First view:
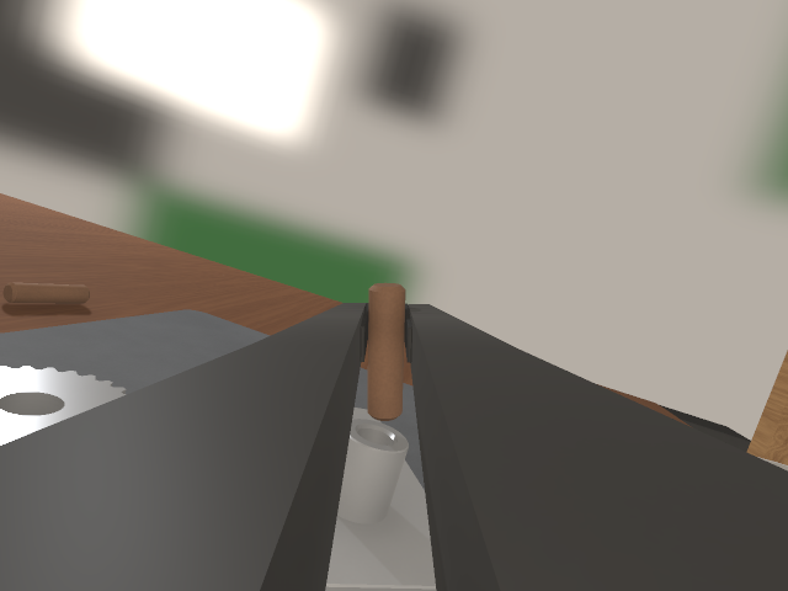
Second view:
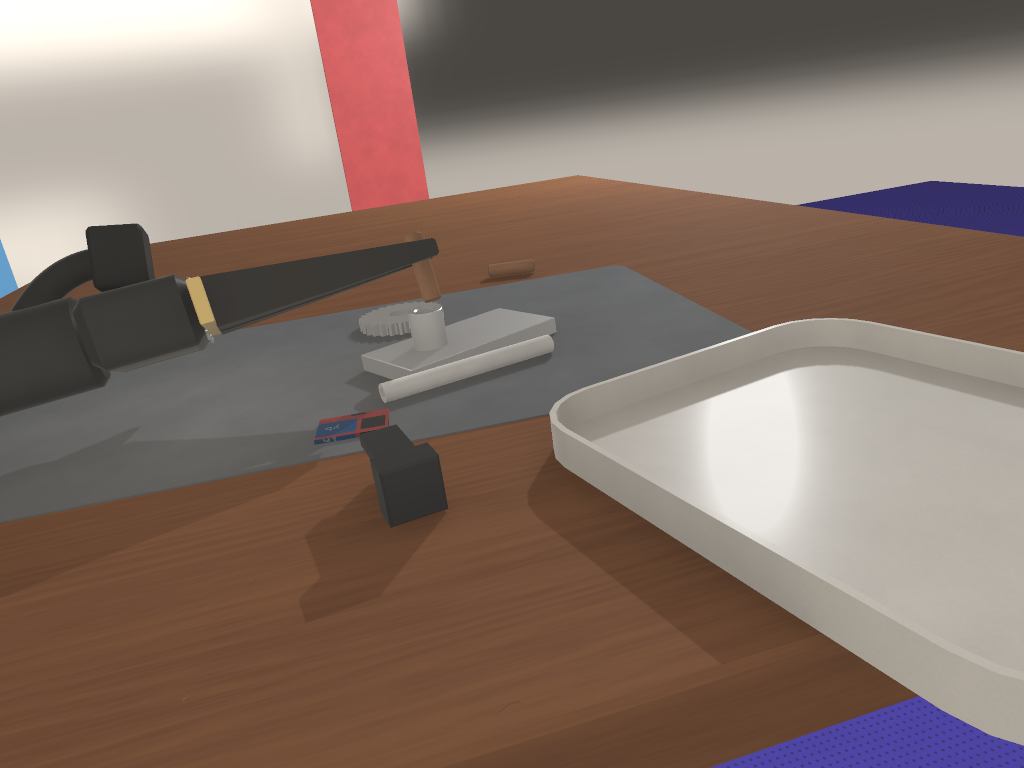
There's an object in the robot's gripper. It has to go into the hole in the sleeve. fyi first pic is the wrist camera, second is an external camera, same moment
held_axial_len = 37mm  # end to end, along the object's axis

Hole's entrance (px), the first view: (376, 434)
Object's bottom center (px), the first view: (384, 415)
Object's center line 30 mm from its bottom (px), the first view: (386, 311)
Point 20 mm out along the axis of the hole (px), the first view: (397, 365)
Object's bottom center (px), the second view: (433, 300)
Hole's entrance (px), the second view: (424, 309)
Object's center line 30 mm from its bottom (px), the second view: (416, 246)
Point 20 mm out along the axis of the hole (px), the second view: (418, 273)
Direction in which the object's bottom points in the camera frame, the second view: [0.29, 0.95, 0.11]
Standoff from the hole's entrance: 3.8 mm
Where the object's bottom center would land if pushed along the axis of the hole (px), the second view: (434, 307)
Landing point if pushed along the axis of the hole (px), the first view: (380, 427)
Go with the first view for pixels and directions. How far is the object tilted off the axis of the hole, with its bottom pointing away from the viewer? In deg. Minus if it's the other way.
+5.5
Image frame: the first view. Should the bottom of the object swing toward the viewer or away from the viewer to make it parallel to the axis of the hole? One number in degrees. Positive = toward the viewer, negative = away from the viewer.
+5.5
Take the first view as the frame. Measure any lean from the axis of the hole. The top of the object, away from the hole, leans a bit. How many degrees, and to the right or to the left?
15.1° to the left
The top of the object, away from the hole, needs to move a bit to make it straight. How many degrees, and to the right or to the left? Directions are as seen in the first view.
15.1° to the right
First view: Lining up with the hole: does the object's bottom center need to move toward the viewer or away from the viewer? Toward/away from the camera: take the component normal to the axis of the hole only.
Toward
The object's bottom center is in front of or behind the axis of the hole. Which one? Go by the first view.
Behind
